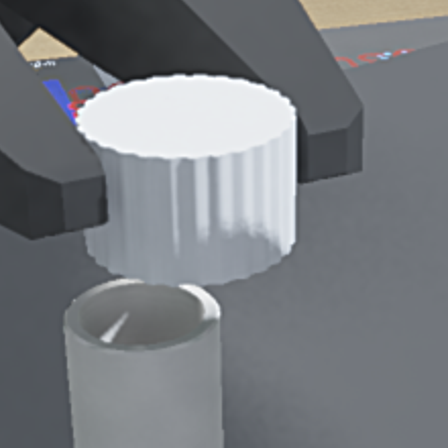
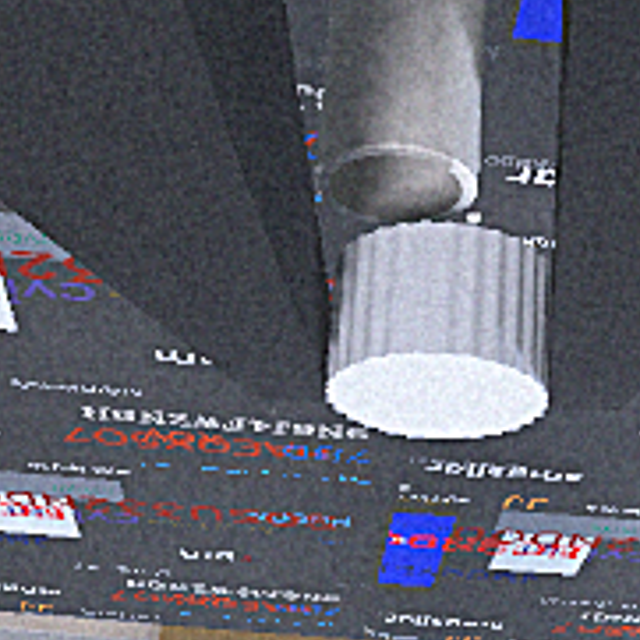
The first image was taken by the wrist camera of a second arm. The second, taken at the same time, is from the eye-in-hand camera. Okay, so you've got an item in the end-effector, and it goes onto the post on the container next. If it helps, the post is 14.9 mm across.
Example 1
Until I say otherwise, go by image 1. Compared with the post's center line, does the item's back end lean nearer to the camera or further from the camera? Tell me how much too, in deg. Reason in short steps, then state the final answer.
Leading end at (190, 237)
10 mm back along its center line: (186, 136)
If it were straight, that would be at (186, 136)
The difference has a component of 0.0 px further from the camera
At about 4.34 px/mm, that's 0.0 / 4.34 = 0.0 mm
Its back end leans asin(0.0 / 10) = 0° that way
So: 0 deg

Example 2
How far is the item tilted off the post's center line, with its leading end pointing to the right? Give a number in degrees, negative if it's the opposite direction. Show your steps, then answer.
Leading end at (190, 237)
10 mm back along its center line: (186, 136)
If it were straight, that would be at (186, 136)
The difference has a component of 0.1 px to the left
At about 11.19 px/mm, that's 0.1 / 11.19 = 0.0 mm
Its back end leans asin(0.0 / 10) = 0° that way
So: 0

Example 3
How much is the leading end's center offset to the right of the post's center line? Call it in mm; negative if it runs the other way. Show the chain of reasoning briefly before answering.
Leading end at (190, 237), post at (141, 312)
Gap along the axis ≈ 7.7 mm
Pushed straight on, it lands at (192, 309)
Its miss has a component of 51.2 px to the right
Scale that way ≈ 10.49 px/mm
Offset = 51.2 / 10.49 = 4.9 mm
So: 4.9

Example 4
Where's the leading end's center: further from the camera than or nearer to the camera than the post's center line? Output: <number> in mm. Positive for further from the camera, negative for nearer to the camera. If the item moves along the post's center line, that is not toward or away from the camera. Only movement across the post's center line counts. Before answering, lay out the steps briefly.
Image 1: leading end at (190, 237), post at (141, 312)
Image 2: leading end at (443, 273), post at (395, 188)
Let g be the gap along the axis, d the offset away from image 1's camera, and s the offset to the right in image 1
s ≈ 4.9 mm
In image 1 it looks 6.8 mm out along the axis: 0.87 g + 0.49 d - 0.01 s = 6.8
In image 2 it looks 7.3 mm out along the axis: 0.87 g - 0.47 d + 0.13 s = 7.3
Solving: g = 7.8 mm, d = 0.2 mm
So: 0.2
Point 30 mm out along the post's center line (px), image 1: (124, 4)
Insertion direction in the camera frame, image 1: [0.00, 0.86, 0.50]
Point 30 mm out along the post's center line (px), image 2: (375, 501)
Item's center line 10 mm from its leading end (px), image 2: (437, 375)
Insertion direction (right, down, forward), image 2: [0.03, -0.93, 0.36]
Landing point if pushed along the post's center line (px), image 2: (447, 198)
